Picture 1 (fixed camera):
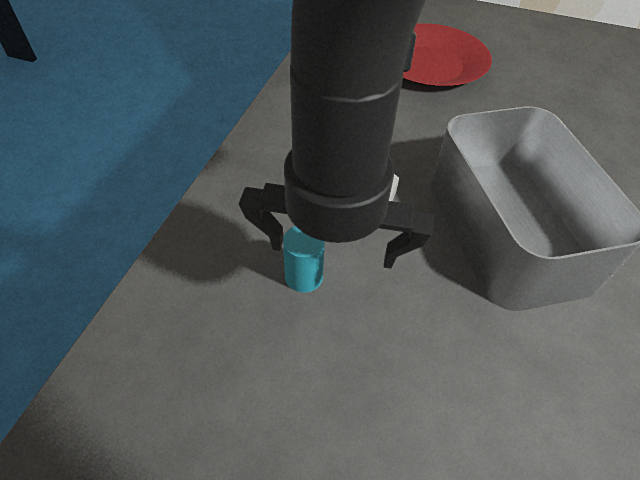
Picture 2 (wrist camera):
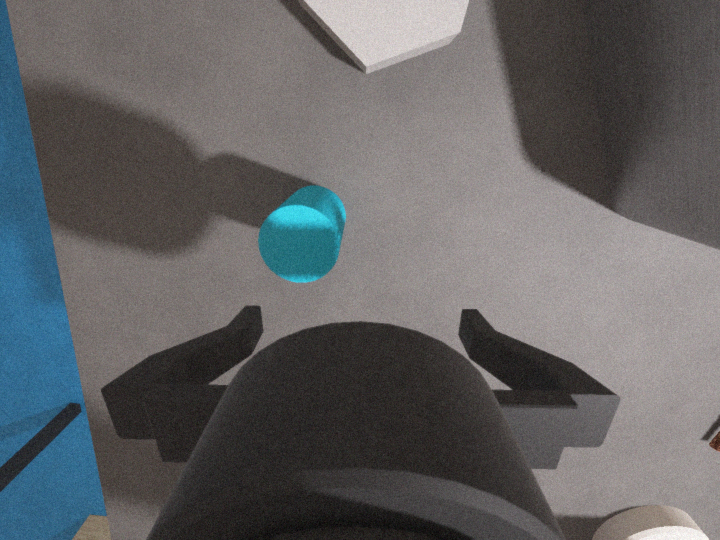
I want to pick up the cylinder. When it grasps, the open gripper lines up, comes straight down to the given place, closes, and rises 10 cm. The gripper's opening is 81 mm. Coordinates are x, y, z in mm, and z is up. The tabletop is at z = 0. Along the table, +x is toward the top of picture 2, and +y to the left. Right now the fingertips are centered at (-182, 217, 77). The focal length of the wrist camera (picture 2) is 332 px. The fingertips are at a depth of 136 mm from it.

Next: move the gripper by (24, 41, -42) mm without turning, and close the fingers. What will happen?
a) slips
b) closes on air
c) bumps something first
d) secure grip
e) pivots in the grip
d
